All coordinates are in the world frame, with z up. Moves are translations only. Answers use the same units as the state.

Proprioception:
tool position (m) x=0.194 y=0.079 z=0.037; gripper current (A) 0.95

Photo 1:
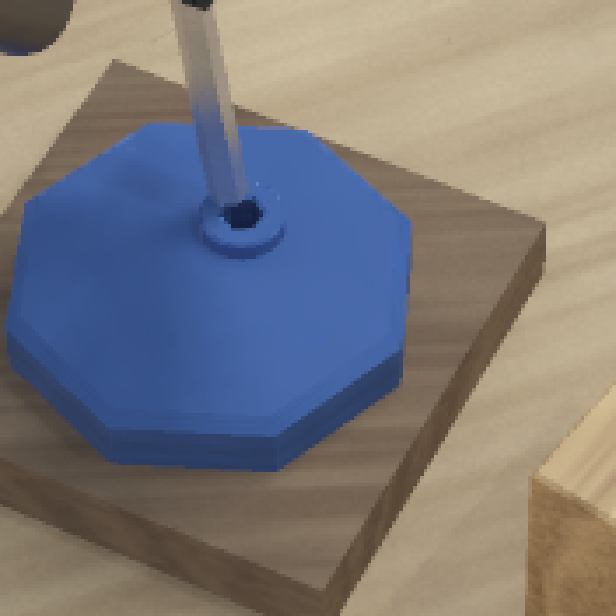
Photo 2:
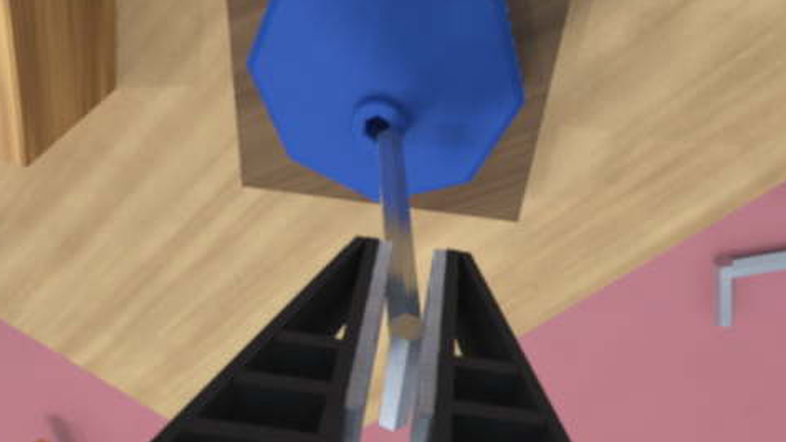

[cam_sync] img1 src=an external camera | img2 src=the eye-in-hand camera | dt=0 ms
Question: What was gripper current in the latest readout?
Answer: 0.95 A
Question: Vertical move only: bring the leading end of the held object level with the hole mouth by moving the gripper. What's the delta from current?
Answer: x=0.000 y=0.000 z=-0.001
